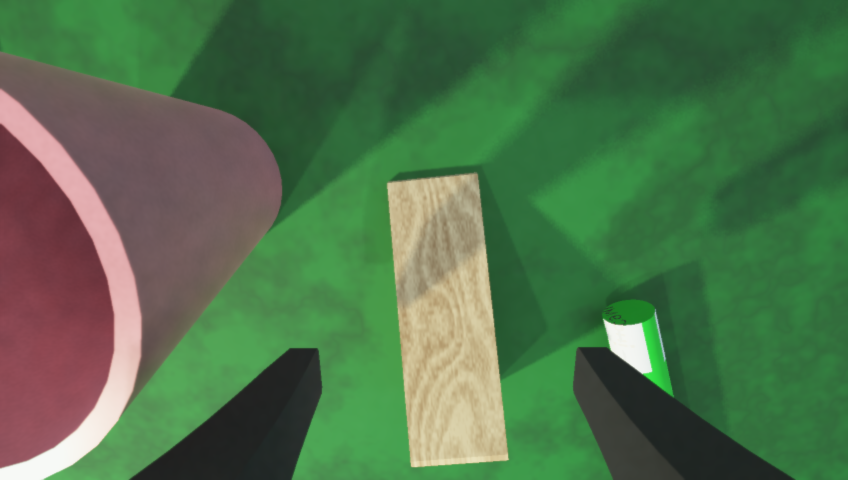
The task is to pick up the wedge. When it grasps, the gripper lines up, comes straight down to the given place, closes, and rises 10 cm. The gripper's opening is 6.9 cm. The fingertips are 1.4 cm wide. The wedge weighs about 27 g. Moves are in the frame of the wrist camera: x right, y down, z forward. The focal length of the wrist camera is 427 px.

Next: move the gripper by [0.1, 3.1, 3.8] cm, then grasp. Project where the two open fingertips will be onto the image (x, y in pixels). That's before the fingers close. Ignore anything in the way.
[348, 423] and [538, 423]

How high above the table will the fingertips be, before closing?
0.8 cm

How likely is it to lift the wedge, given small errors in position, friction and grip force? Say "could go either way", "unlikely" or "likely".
unlikely
